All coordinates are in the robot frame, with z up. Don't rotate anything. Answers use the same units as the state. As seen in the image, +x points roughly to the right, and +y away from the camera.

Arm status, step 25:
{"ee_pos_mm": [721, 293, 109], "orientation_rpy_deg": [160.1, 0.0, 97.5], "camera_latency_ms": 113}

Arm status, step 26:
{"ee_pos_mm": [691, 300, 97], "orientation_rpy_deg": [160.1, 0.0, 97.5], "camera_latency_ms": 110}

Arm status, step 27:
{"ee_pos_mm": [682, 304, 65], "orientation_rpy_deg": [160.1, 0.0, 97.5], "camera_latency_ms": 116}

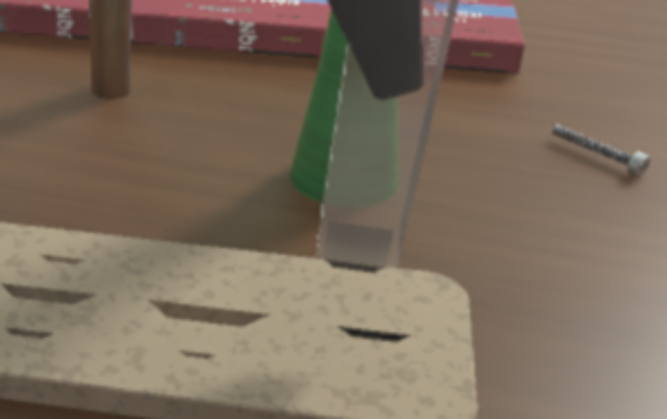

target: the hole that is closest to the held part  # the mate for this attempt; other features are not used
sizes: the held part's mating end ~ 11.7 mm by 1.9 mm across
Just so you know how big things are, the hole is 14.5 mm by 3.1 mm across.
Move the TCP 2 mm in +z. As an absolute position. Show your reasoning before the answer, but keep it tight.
Now at [682, 304, 65]
Move by [0, 0, 2]
x: 682 + 0 = 682
y: 304 + 0 = 304
z: 65 + 2 = 67
Final answer: [682, 304, 67]
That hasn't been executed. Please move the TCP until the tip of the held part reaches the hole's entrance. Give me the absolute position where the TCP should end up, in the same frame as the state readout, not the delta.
[688, 304, 50]
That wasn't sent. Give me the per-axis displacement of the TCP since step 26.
[-9, 4, -32]
